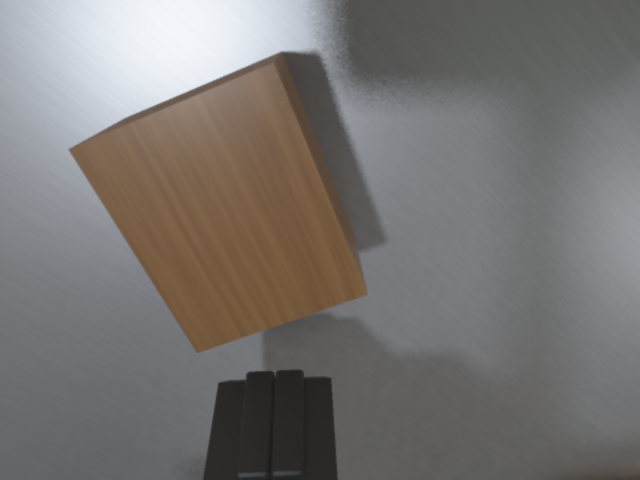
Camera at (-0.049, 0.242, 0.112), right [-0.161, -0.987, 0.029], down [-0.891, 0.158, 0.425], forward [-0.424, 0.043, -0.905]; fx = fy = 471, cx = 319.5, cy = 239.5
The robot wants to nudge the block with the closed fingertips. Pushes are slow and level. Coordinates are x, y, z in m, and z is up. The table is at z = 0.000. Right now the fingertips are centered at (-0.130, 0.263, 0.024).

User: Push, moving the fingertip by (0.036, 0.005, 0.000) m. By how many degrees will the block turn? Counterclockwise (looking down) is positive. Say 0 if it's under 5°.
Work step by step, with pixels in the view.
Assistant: The push goes from (278, 399) to (221, 273).
In the view, it goes mostly up.
The center of mass is at (239, 201). Projected to the push's height, it's at (233, 218).
The push's line passes left of the center of mass.
Pushing up, left of the center of mass, turns it clockwise.
Answer: -23

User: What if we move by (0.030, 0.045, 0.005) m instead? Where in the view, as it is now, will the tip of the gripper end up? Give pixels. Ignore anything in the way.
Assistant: (41, 340)

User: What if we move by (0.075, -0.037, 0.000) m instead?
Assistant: (405, 43)
